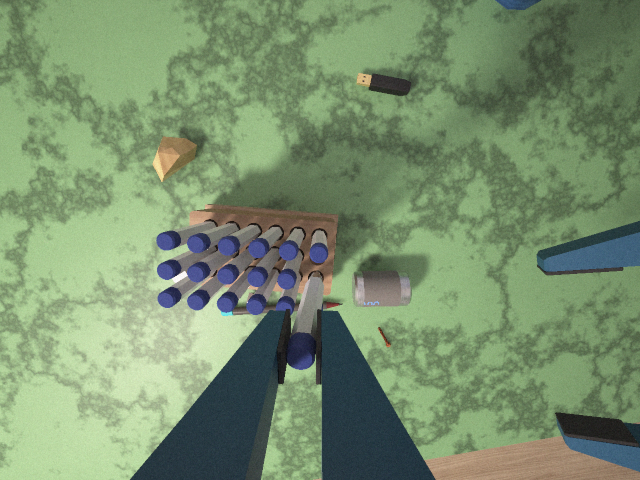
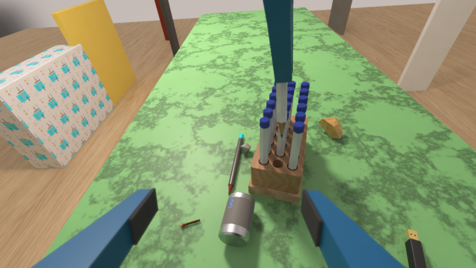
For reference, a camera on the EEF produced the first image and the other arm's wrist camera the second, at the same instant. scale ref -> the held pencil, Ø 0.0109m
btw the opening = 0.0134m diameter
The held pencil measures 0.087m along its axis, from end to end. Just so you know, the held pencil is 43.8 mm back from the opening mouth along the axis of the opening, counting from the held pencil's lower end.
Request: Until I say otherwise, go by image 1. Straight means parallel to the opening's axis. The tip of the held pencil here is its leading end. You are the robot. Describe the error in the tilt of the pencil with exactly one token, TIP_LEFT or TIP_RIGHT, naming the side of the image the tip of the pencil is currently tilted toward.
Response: TIP_RIGHT
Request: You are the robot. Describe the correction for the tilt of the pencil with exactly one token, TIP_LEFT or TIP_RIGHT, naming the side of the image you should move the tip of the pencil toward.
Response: TIP_LEFT
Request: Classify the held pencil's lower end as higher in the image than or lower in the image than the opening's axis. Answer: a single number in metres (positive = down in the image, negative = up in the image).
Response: -0.0016
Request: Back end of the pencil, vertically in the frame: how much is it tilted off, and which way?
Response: 4°, down
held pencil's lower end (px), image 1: [317, 270]
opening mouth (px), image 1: [317, 257]
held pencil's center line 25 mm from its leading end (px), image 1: [314, 286]
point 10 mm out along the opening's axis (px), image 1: [317, 260]
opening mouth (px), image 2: [277, 163]
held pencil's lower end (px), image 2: [281, 137]
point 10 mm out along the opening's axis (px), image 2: [278, 158]
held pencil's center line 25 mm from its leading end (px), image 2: [281, 118]
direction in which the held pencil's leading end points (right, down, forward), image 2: [0.11, 0.80, 0.59]
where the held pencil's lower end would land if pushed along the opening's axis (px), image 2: [279, 164]
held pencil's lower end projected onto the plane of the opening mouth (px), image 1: [318, 255]
